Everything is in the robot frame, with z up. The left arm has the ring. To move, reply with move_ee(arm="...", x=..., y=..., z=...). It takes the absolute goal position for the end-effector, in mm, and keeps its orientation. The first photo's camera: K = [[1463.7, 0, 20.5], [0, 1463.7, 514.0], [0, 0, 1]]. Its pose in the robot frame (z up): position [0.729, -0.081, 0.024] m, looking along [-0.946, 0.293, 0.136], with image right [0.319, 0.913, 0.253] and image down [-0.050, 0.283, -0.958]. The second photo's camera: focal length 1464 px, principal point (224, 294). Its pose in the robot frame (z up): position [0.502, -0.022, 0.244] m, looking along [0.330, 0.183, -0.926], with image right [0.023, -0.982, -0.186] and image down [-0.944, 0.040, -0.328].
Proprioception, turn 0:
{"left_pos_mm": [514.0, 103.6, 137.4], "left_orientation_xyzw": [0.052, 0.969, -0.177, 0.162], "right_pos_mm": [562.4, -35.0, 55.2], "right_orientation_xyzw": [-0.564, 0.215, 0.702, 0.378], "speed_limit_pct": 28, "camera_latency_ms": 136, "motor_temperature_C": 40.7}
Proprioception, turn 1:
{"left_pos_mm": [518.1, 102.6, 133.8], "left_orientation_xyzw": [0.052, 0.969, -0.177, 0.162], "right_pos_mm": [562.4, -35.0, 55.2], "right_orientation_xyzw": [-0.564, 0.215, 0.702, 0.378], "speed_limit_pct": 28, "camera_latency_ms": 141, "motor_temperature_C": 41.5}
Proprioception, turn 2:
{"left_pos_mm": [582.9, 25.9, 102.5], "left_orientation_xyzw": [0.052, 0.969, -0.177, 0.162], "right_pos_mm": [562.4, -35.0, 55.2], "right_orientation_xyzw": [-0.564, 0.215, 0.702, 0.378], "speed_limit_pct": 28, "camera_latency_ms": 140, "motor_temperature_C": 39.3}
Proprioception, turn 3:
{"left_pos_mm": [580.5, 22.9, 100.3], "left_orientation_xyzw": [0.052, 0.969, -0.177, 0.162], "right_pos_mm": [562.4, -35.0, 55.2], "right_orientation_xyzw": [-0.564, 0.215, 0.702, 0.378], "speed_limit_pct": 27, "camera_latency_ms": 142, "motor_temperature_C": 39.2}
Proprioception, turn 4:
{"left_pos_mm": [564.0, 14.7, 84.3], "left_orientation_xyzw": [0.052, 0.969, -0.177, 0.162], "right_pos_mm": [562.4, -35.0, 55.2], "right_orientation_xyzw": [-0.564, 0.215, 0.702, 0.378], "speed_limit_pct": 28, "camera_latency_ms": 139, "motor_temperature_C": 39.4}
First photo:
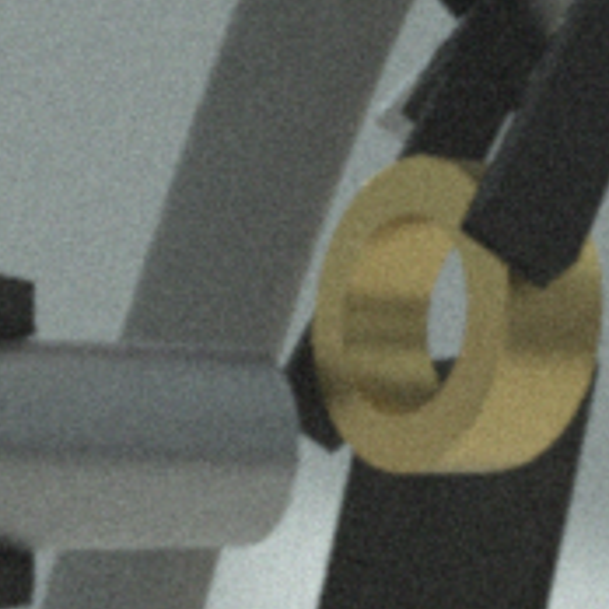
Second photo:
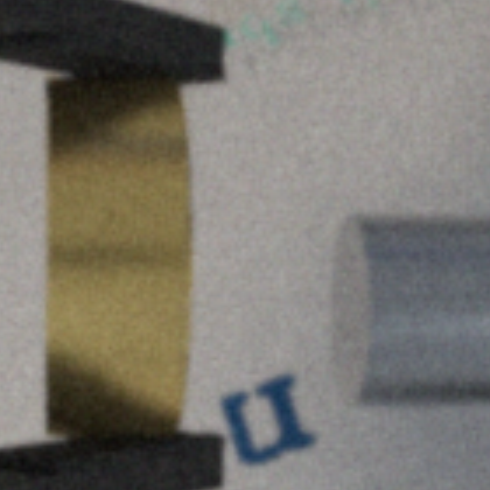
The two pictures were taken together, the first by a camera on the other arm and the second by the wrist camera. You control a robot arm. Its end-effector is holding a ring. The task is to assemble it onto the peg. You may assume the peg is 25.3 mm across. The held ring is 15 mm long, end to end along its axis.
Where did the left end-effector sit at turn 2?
[582.9, 25.9, 102.5]
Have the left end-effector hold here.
move_ee(arm="left", x=564.0, y=14.7, z=84.3)
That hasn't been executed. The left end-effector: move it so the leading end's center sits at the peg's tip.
move_ee(arm="left", x=564.8, y=-3.1, z=60.4)
